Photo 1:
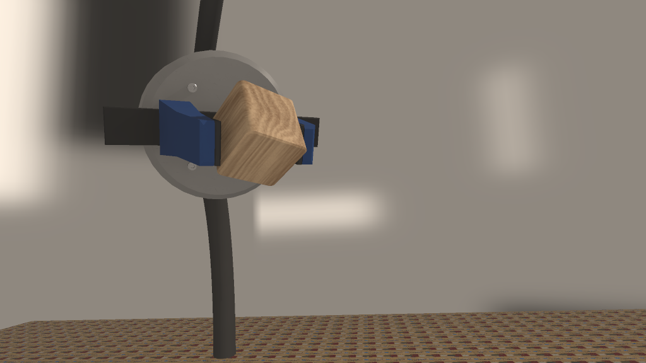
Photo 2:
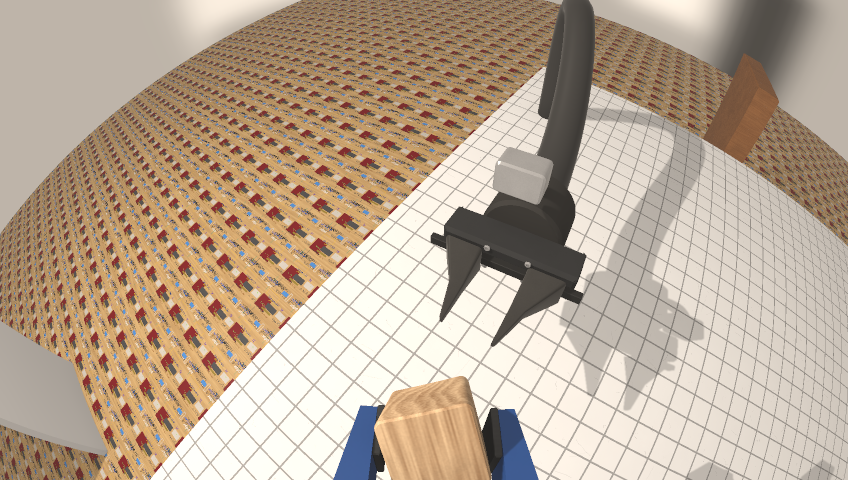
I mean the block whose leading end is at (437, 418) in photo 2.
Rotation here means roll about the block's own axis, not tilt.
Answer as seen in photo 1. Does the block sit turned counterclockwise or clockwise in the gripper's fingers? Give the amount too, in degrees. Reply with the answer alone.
17 deg clockwise
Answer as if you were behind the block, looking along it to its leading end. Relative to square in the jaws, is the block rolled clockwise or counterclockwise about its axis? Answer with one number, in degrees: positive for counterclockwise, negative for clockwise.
+17
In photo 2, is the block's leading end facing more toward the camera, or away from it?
Away
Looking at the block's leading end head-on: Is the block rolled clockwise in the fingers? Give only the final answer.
Yes
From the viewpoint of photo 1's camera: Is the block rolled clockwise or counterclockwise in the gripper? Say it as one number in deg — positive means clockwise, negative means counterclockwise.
+17
